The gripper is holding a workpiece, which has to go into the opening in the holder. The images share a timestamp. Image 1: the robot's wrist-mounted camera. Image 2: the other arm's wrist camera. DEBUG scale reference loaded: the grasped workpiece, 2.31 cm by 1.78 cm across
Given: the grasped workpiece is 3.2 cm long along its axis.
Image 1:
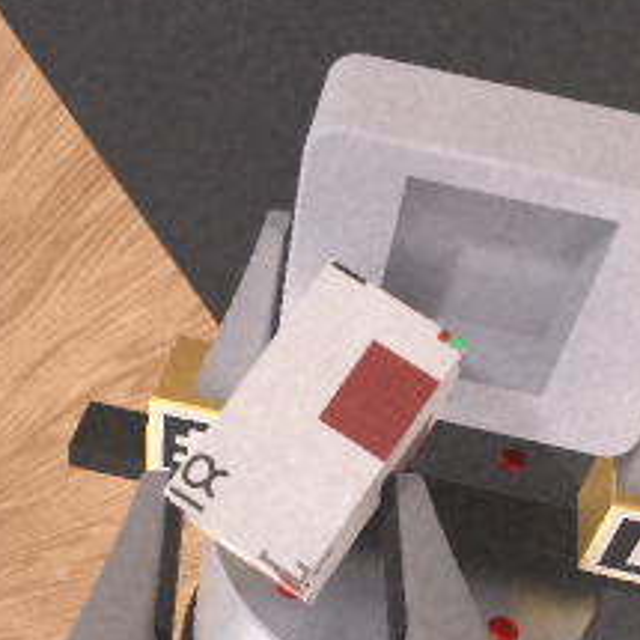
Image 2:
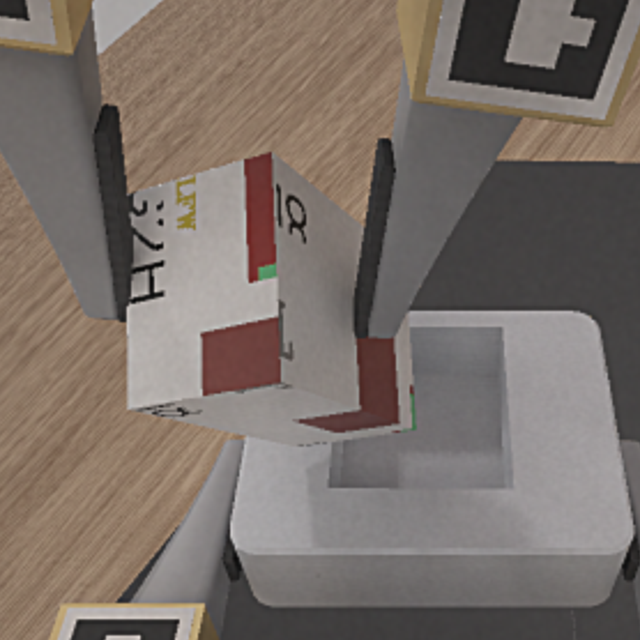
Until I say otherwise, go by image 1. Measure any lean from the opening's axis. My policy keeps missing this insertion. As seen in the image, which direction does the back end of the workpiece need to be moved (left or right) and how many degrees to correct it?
Right, 25 degrees
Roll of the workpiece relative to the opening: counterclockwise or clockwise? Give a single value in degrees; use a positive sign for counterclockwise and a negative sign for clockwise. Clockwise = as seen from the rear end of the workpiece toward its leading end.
-1
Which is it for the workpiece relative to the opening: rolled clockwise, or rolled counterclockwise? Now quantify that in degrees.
Clockwise, 1°
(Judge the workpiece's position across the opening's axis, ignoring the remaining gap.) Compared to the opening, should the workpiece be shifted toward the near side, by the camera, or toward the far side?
Toward the far side, 1 mm.
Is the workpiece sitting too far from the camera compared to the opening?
No
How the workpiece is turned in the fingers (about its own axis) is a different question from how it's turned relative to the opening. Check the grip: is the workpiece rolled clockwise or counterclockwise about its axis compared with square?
Counterclockwise
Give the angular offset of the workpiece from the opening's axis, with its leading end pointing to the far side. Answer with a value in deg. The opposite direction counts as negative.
-27
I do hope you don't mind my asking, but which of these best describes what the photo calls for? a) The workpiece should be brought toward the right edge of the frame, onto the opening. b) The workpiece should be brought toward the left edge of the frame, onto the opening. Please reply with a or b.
a
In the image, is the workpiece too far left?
Yes
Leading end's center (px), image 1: [395, 335]
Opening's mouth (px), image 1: [480, 296]
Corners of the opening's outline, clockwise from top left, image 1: [407, 175], [621, 222], [541, 397], [364, 357]
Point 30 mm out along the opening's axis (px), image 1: [458, 479]
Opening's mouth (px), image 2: [422, 401]
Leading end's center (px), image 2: [350, 354]
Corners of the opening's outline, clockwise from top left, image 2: [343, 326], [502, 326], [514, 488], [327, 488]
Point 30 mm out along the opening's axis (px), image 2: [419, 236]
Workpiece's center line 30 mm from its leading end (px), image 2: [211, 288]
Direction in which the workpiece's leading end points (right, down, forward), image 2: [0.36, 0.14, 0.92]
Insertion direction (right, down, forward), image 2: [-0.01, 0.61, 0.79]
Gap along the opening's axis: 10 mm
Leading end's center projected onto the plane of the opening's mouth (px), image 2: [355, 401]
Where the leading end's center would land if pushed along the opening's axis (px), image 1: [405, 280]
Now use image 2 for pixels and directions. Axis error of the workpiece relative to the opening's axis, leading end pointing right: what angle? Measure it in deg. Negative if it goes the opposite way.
24
